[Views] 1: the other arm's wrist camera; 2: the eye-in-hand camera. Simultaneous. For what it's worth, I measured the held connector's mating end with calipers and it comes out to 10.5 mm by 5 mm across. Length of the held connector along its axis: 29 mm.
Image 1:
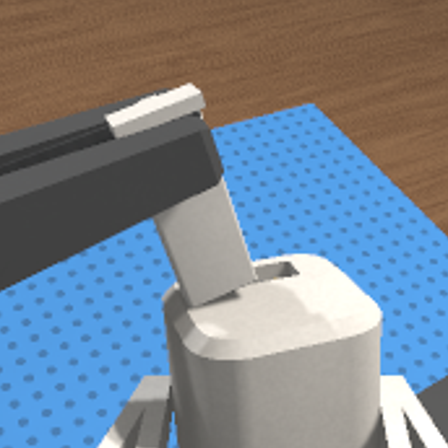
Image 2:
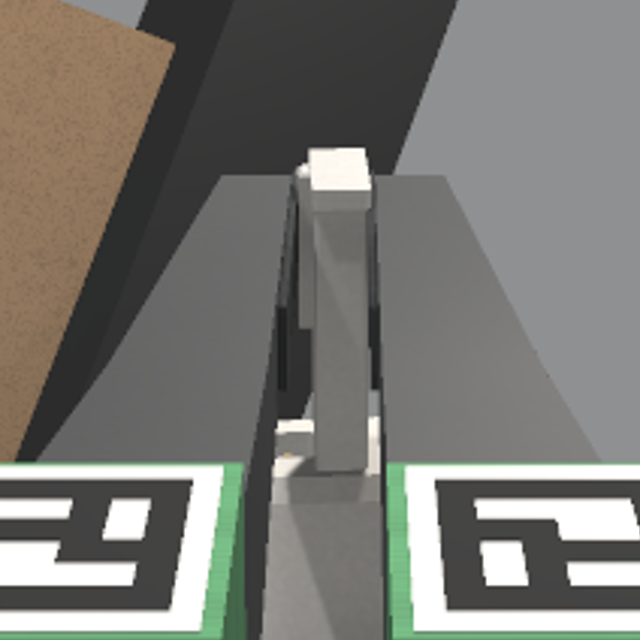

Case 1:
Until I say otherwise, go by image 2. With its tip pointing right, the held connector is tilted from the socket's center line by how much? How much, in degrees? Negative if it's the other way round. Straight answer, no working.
-1

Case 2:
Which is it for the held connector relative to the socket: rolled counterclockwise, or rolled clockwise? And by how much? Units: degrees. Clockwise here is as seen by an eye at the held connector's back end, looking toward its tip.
0°

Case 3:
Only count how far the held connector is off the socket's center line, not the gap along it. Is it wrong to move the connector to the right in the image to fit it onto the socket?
Yes

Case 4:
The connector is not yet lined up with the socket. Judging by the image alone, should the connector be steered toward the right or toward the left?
Toward the left

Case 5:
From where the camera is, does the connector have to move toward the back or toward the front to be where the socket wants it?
back

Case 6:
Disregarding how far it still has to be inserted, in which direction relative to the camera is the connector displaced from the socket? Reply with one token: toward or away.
toward

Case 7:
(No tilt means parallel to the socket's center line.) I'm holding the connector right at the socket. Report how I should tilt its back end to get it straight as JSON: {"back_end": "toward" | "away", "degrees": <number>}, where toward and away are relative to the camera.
{"back_end": "away", "degrees": 15}
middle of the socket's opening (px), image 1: (260, 273)
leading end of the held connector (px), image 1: (220, 288)
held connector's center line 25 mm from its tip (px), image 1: (162, 132)
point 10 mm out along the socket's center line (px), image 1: (257, 213)
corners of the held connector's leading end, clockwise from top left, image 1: (182, 295), (247, 267), (258, 280), (191, 310)
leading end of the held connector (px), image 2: (339, 446)
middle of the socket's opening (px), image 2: (287, 444)
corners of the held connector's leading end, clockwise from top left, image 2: (313, 422), (362, 421), (367, 472), (315, 473)
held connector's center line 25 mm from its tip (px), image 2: (339, 207)
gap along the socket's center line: 1.4 mm
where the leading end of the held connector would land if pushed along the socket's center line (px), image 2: (340, 461)
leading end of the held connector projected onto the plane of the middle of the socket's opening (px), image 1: (220, 297)

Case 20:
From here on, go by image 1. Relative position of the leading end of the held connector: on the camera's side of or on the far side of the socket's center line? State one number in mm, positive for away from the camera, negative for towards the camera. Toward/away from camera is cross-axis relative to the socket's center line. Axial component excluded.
-7.1

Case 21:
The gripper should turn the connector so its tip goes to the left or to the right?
So the tip goes to the left.
